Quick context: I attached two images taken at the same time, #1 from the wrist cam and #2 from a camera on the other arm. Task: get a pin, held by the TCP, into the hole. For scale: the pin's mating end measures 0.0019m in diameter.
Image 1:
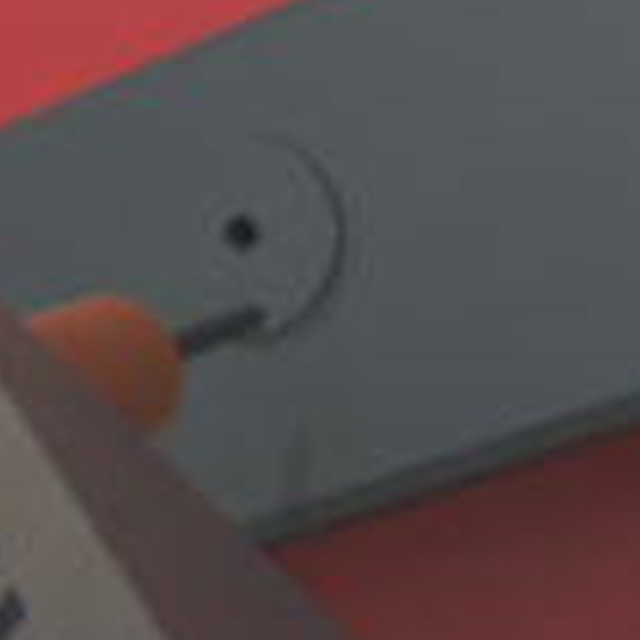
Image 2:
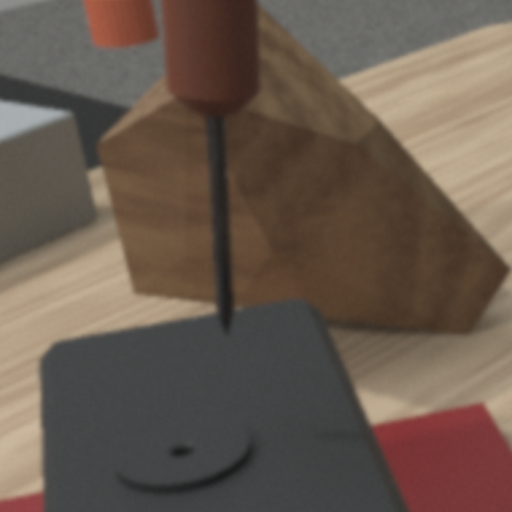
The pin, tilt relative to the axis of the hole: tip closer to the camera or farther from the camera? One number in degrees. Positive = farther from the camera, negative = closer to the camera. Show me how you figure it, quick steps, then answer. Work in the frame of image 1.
Tip at x=266, y=312
20 mm back along its center line: x=151, y=357
If it were straight, that would be at x=135, y=316
The difference has a component of 14.7 px closer to the camera
At about 15.17 px/mm, that's 14.7 / 15.17 = 1.0 mm
Its back end leans asin(1.0 / 20) = 3° that way, so its tip points farther from the camera
Answer: +3
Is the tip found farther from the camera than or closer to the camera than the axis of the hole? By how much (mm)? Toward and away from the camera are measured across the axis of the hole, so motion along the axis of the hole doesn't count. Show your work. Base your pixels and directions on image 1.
Image 1: tip at x=266, y=312, hole at x=241, y=234
Image 2: tip at x=226, y=335, hole at x=182, y=450
Let g be the gap along the axis, d the offset away from image 1's camera, and s the offset downward in image 1
s ≈ 5.3 mm
In image 1 it looks -1.8 mm out along the axis: 0.4 g + 0.92 d - 0.03 s = -1.8
In image 2 it looks 11.1 mm out along the axis: 0.88 g - 0.44 d - 0.16 s = 11.1
Solving: g = 10.4 mm, d = -6.3 mm
Answer: 6.3 mm closer
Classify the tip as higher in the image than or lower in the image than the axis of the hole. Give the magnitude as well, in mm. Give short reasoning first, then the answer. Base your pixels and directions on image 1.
Tip at x=266, y=312, hole at x=241, y=234
Gap along the axis ≈ 10.4 mm
Pushed straight in, it lands at x=324, y=310
Its miss has a component of 75.3 px down in the image
Scale that way ≈ 14.27 px/mm
Offset = 75.3 / 14.27 = 5.3 mm
Answer: 5.3 mm lower
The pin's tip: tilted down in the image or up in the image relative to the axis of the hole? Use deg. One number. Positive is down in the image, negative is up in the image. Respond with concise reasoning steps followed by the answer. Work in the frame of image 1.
Tip at x=266, y=312
20 mm back along its center line: x=151, y=357
If it were straight, that would be at x=135, y=316
The difference has a component of 40.4 px down in the image
At about 16.77 px/mm, that's 40.4 / 16.77 = 2.4 mm
Its back end leans asin(2.4 / 20) = 7° that way, so its tip points up in the image
Answer: -7
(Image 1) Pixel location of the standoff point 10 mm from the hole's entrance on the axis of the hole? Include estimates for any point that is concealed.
x=182, y=233
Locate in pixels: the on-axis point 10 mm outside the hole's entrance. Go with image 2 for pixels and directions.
x=163, y=367
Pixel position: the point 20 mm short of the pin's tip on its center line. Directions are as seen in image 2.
x=217, y=153
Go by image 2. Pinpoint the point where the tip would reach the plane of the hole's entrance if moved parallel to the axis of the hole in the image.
x=243, y=419
